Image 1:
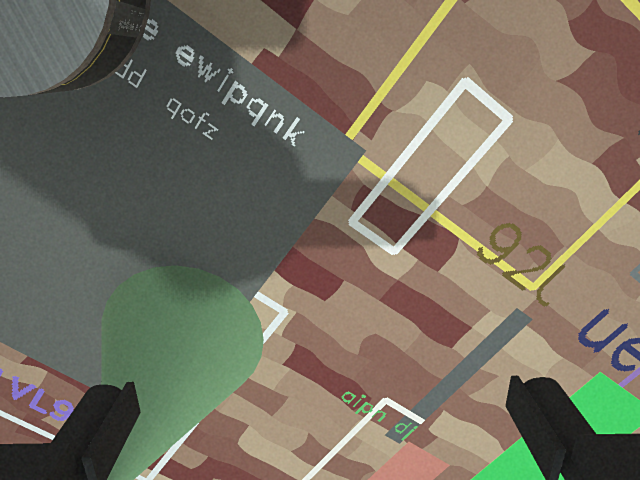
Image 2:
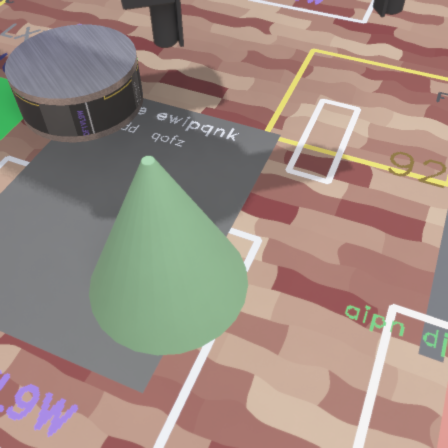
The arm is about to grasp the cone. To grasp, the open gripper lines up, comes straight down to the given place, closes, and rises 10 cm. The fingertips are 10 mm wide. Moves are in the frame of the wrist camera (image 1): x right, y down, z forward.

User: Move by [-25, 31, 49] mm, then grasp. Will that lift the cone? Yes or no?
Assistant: No
